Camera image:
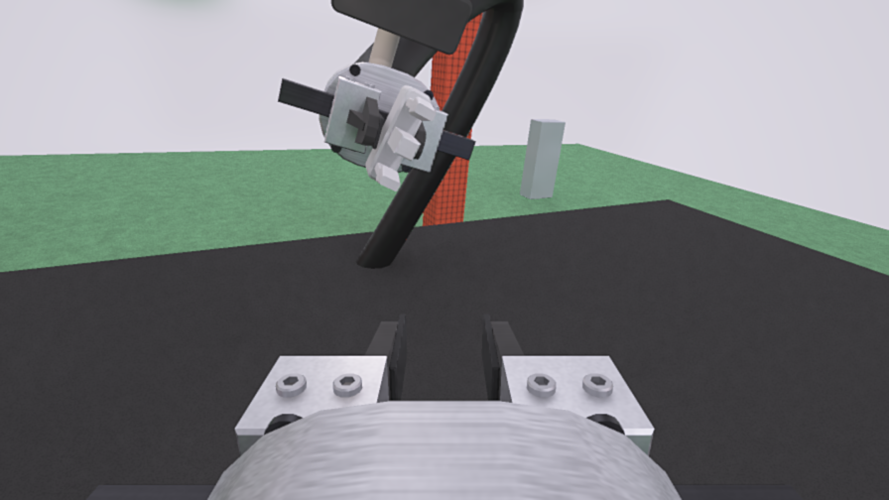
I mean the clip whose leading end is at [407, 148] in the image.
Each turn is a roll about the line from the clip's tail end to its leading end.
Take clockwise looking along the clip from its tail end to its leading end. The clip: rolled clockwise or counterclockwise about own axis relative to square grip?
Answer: counterclockwise
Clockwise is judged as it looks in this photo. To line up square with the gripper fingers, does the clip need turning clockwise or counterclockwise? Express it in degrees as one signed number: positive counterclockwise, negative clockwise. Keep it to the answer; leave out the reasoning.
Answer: 10
